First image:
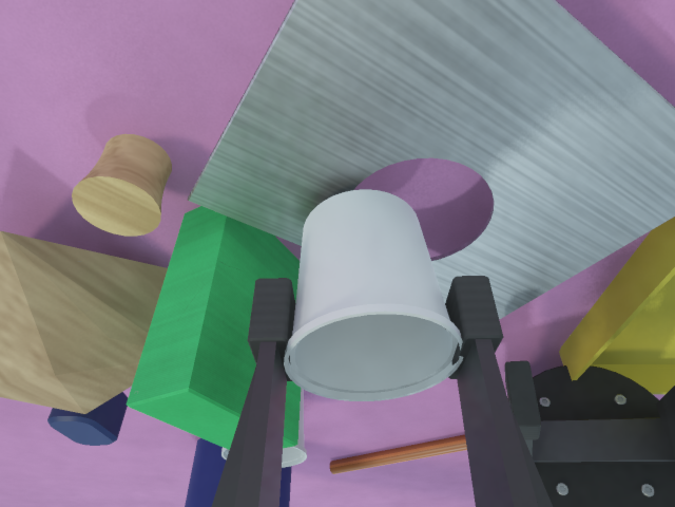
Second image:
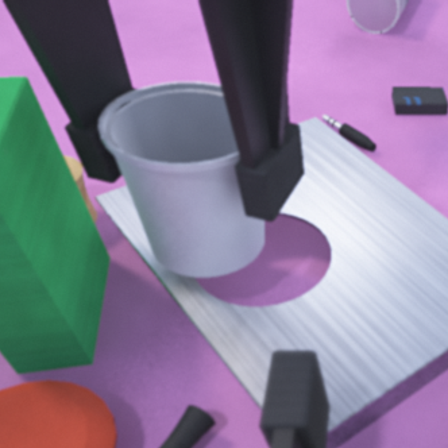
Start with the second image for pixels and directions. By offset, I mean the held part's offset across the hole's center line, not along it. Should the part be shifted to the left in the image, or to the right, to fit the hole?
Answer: It should be shifted to the right.
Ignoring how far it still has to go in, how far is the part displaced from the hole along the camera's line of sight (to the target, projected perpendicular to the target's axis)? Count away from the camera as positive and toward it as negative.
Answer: +7.8 mm
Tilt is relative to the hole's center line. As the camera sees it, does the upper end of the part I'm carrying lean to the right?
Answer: Yes
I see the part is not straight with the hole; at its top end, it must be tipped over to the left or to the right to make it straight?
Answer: It must be tipped to the left.
